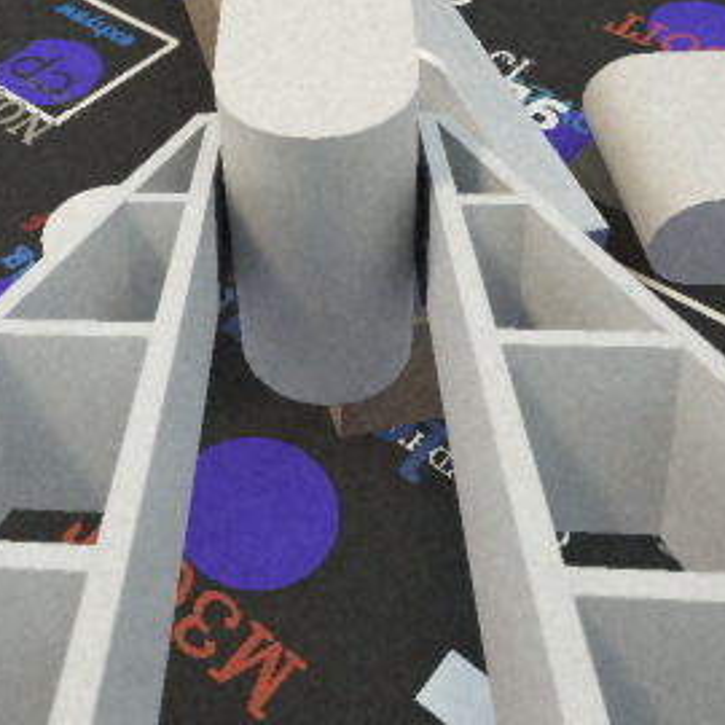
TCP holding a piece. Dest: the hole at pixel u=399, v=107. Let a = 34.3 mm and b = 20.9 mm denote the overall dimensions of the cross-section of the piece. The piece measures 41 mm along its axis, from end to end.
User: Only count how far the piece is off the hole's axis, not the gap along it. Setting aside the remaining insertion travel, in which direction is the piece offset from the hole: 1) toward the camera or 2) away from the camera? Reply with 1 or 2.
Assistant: 1
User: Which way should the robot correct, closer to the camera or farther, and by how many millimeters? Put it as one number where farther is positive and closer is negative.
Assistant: +48.0 mm
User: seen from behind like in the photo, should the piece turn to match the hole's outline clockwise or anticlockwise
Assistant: anticlockwise
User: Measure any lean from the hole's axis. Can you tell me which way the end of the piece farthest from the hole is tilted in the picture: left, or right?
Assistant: Left
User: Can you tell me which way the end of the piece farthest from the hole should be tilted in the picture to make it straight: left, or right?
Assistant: Right
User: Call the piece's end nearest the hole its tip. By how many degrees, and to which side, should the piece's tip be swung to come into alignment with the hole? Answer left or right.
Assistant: 3 degrees, left
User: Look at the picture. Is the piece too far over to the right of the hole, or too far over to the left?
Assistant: left
